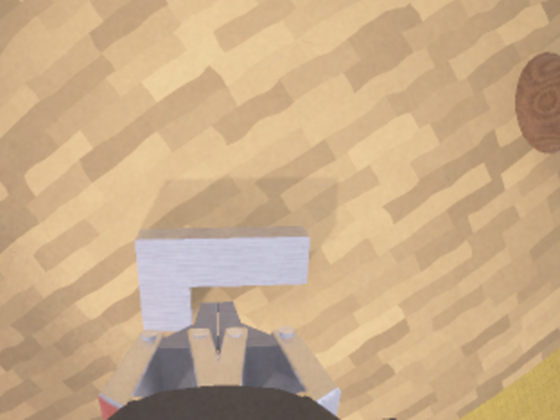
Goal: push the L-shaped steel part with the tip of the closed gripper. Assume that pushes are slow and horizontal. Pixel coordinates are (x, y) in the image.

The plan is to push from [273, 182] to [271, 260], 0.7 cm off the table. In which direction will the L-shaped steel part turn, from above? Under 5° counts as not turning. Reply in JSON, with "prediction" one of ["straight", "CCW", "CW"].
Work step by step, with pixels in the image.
In the image, it goes mostly down.
The center of mass is at [209, 267].
The push's line passes right of the center of mass.
Pushing down, right of the center of mass, turns it clockwise.
Answer: {"prediction": "CW"}
